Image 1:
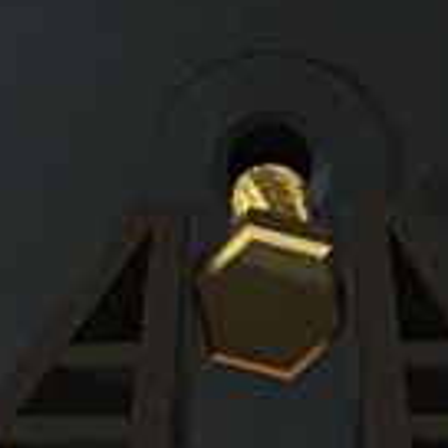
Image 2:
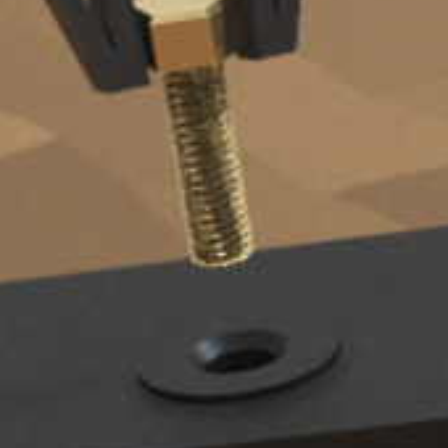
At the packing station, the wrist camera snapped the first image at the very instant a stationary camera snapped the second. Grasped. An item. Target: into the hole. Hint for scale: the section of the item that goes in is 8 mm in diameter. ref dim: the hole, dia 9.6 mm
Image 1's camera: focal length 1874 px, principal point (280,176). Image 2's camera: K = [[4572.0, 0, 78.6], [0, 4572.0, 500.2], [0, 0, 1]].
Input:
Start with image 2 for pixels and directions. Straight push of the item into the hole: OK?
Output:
Yes. It's lined up and straight, so push it straight in.
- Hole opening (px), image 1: (270,169)
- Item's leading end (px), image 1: (270,200)
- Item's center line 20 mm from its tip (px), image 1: (270,257)
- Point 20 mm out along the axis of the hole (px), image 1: (270,218)
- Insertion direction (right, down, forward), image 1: [0.00, -0.25, 0.97]
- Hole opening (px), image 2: (238,351)
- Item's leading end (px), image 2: (222,256)
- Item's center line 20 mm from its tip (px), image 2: (198,106)
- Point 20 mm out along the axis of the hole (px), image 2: (214,204)
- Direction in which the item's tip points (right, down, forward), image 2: [0.16, 0.90, 0.41]
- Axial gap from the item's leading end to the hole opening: 13.1 mm
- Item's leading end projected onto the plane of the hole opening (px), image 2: (238,351)
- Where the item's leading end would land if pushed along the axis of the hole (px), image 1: (270,169)
